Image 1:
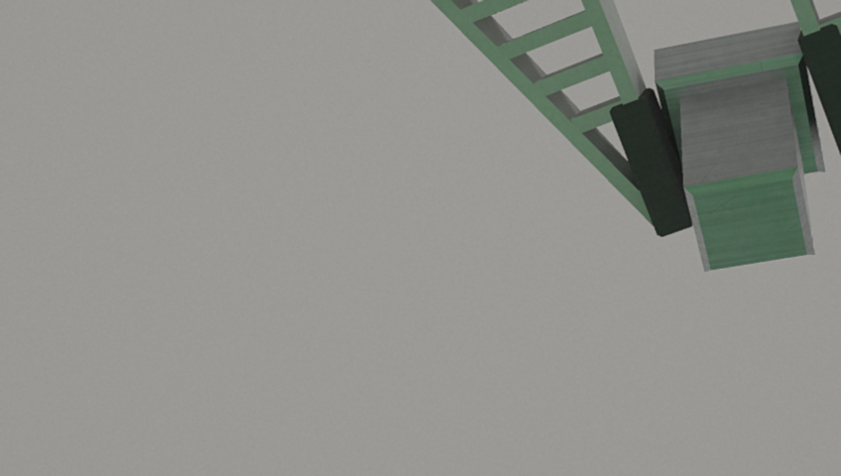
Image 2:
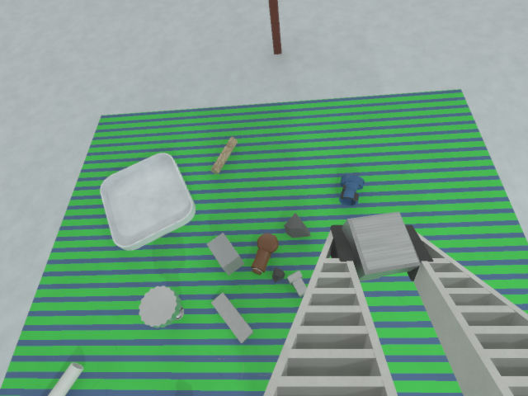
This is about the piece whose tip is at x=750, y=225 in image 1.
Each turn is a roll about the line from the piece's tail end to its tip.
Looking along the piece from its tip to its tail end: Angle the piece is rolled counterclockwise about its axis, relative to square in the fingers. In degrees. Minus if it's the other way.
-10
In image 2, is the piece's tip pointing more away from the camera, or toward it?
Away
